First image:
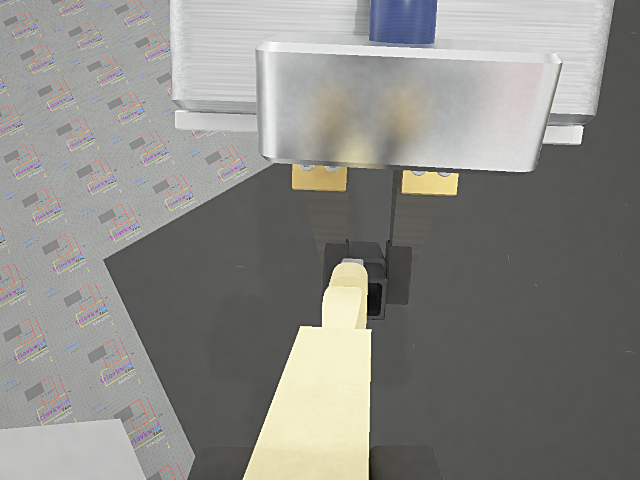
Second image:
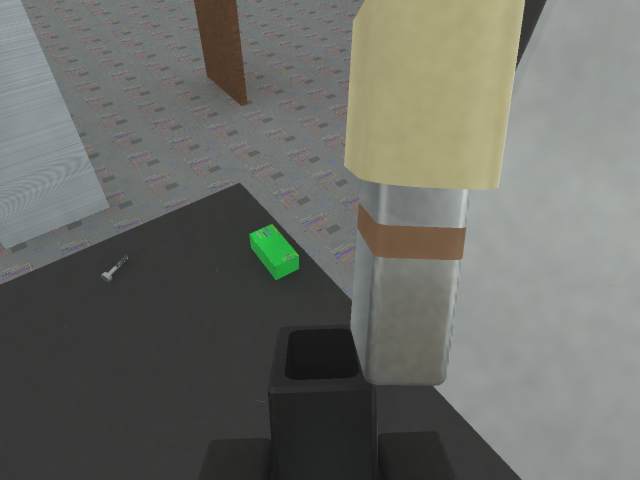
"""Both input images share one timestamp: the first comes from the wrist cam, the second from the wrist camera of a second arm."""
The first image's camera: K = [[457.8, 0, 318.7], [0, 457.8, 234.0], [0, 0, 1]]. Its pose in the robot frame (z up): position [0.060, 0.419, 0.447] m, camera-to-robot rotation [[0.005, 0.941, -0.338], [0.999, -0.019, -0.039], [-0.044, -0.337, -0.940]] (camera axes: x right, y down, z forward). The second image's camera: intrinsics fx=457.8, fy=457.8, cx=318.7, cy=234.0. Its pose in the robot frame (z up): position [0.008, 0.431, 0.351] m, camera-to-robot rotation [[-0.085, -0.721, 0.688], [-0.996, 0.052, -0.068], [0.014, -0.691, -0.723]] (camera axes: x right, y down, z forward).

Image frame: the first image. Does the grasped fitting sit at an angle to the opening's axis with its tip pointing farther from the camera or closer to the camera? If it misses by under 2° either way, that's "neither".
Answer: neither

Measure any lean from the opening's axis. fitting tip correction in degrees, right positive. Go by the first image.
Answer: -5

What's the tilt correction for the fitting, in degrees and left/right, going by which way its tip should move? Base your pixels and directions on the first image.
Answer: 5° left

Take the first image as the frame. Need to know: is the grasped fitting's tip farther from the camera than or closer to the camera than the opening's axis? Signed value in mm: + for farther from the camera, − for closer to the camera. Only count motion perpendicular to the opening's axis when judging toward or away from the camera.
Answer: -10.2

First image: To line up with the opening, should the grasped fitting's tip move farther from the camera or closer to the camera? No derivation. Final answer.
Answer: farther
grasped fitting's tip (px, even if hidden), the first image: (352, 274)
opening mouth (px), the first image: (369, 299)
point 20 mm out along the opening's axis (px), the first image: (375, 327)
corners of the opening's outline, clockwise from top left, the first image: (359, 282), (382, 283), (380, 316), (357, 315)
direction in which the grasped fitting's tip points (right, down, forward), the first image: [0.12, -0.22, 0.97]
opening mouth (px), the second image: (321, 351)
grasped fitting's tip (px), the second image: (393, 354)
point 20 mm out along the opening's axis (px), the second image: (314, 158)
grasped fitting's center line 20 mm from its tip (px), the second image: (417, 104)
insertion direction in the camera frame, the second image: [0.03, 0.97, 0.23]
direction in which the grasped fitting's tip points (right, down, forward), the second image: [-0.05, 0.97, 0.23]
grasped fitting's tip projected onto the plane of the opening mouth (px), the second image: (392, 400)
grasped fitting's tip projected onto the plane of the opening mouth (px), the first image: (351, 269)
